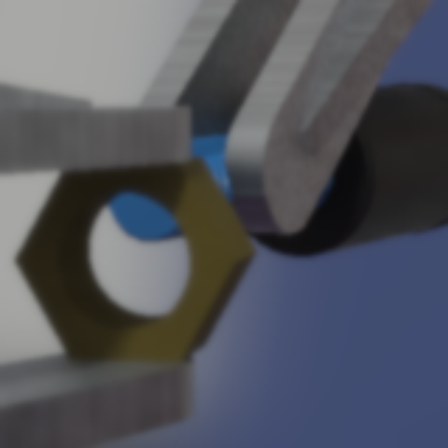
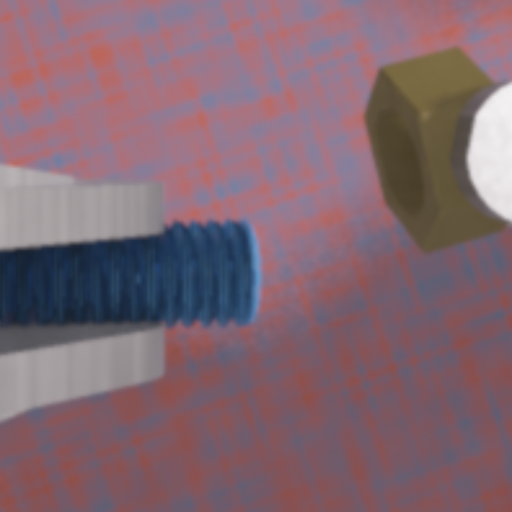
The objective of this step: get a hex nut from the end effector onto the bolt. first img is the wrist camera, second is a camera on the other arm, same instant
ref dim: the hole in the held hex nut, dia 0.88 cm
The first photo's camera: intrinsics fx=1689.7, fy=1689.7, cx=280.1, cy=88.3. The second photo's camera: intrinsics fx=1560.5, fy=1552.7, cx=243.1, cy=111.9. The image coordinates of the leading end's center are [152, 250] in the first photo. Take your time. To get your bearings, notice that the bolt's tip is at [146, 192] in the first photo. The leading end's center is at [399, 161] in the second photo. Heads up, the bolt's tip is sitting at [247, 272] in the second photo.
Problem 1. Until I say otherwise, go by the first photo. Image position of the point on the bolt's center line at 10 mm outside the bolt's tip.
[75, 201]
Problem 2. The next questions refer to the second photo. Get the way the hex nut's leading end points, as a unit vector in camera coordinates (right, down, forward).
[-0.94, 0.25, -0.23]
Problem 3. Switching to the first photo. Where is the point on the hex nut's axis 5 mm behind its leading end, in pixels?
[130, 258]
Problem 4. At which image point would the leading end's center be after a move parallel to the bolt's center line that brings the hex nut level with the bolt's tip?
[238, 233]
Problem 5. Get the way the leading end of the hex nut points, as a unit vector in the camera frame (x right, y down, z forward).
[0.20, -0.01, 0.98]
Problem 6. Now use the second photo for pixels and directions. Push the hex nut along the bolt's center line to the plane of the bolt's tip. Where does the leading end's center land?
[238, 162]
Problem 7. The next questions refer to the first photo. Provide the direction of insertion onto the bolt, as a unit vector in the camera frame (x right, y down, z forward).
[0.44, -0.01, 0.90]
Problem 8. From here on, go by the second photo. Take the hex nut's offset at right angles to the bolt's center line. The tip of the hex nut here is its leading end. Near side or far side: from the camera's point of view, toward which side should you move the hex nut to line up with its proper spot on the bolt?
Near side
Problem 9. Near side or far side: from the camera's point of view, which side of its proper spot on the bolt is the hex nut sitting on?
Far side
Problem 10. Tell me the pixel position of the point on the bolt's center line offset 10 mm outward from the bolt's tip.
[379, 269]
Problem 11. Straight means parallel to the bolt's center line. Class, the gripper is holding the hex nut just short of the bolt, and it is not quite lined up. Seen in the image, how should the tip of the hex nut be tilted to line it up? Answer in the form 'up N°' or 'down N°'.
up 14°
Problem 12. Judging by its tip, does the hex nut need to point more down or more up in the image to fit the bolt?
up
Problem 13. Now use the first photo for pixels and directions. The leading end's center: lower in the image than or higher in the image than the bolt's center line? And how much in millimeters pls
4.2 mm lower
